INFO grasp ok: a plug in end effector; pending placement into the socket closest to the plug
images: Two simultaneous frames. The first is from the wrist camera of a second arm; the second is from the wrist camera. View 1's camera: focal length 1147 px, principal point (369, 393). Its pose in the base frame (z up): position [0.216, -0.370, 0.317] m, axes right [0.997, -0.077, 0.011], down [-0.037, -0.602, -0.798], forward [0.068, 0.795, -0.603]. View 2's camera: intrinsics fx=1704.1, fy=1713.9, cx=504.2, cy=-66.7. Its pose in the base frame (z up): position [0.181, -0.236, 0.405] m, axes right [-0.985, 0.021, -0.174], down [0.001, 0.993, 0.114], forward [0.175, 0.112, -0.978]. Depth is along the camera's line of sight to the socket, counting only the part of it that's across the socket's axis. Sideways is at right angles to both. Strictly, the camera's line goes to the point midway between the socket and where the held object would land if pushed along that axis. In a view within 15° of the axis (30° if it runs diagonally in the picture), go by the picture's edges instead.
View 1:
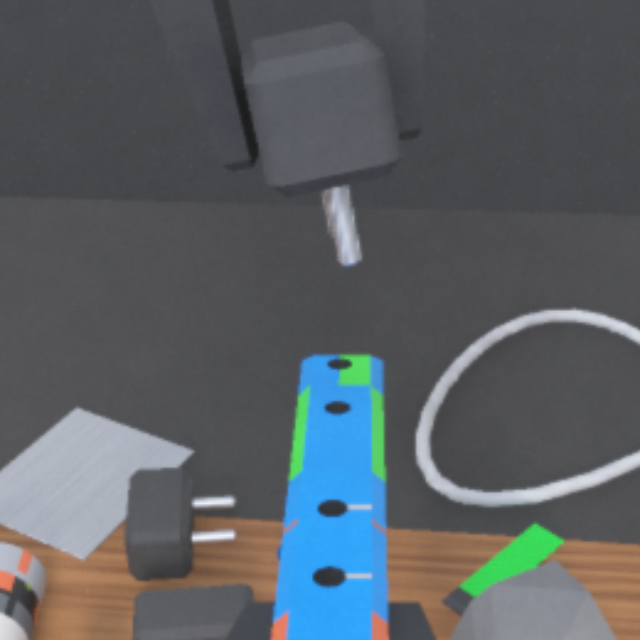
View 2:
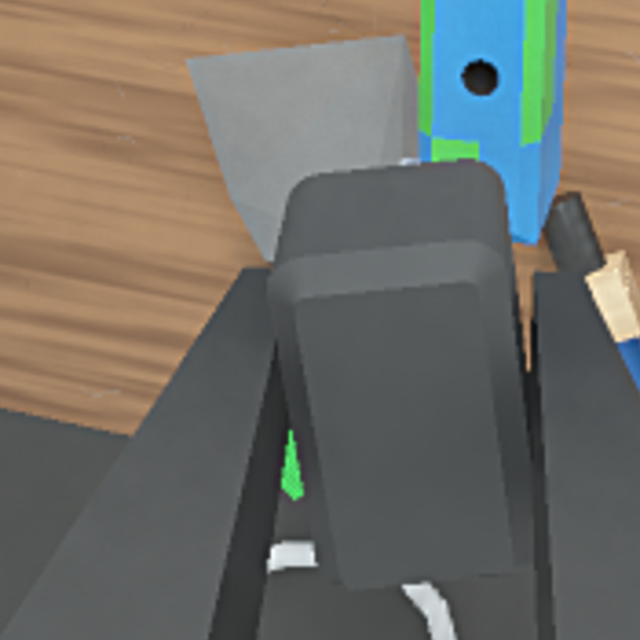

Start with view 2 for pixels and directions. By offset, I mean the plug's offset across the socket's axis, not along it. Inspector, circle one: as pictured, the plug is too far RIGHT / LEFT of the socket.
Left

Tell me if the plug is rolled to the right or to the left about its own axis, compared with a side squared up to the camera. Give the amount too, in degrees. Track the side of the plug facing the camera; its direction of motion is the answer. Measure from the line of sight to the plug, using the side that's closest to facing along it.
left, 11°

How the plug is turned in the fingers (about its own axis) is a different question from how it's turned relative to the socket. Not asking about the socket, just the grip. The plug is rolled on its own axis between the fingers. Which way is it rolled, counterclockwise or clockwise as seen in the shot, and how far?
Counterclockwise, 8°

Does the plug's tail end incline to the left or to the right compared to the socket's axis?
right

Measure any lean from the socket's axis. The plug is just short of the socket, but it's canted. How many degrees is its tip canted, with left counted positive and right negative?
+11°

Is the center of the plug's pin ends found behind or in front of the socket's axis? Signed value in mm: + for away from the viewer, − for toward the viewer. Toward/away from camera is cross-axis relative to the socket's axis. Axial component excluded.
2

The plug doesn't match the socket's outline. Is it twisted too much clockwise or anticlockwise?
anticlockwise

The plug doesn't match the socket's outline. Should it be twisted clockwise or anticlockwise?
clockwise

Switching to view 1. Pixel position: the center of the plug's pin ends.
(345, 248)

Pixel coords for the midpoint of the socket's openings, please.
(338, 385)

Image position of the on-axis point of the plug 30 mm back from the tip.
(314, 94)

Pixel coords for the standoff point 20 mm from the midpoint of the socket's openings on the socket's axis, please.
(337, 296)

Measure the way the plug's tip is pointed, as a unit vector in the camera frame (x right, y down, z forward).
[0.18, 0.90, 0.41]

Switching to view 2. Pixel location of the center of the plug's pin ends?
(420, 240)

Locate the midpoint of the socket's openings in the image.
(478, 142)

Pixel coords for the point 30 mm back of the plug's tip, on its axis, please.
(411, 383)

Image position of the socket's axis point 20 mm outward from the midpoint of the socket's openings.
(450, 200)

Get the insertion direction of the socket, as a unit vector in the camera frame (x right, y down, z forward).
[0.17, -0.26, 0.95]

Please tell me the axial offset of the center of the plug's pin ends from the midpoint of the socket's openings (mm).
30 mm

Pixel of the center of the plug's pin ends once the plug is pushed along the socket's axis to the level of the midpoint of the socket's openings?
(466, 150)

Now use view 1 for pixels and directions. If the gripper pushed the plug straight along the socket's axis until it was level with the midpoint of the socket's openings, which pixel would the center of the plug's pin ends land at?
(347, 382)

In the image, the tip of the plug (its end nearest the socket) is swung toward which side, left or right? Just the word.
right

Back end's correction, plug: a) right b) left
a
